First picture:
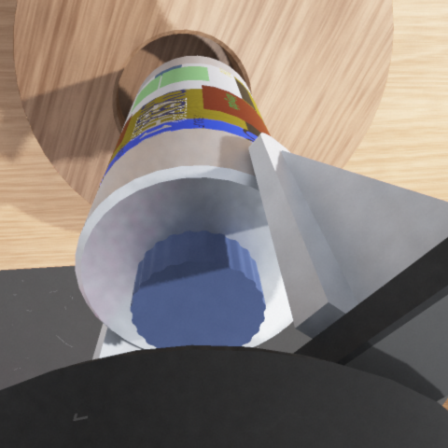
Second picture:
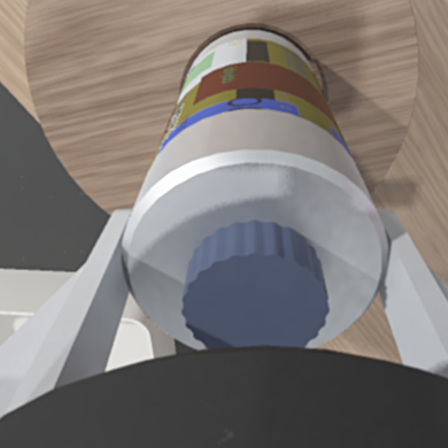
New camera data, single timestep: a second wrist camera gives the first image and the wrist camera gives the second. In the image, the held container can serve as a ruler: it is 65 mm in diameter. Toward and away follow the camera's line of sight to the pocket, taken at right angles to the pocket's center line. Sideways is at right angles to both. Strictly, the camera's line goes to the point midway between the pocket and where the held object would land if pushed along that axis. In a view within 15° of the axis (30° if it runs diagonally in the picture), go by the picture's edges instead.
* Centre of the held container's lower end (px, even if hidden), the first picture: [193, 119]
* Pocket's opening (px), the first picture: [183, 106]
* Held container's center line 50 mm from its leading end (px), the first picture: [194, 156]
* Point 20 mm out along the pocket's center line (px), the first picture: [187, 116]
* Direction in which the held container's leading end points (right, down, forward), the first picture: [0.00, -0.54, 0.84]
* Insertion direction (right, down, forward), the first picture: [-0.11, -0.50, 0.86]
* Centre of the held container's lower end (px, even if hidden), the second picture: [250, 99]
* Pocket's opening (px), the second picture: [252, 103]
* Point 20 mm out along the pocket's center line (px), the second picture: [249, 114]
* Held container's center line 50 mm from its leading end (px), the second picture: [251, 140]
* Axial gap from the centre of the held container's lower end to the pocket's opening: 13.3 mm
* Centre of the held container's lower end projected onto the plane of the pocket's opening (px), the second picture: [253, 92]
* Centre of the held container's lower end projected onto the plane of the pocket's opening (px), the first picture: [191, 112]
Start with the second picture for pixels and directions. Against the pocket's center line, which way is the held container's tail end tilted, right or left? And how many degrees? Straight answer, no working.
Right, 7°
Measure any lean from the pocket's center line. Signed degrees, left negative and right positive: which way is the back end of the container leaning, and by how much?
+7°
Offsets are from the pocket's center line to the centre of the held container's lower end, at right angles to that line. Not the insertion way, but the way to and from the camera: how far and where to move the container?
5.4 mm farther from the camera
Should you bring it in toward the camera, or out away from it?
Out away from it
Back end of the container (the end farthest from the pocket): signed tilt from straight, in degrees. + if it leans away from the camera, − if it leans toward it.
2°
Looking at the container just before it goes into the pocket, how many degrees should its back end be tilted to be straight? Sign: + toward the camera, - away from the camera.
+2°
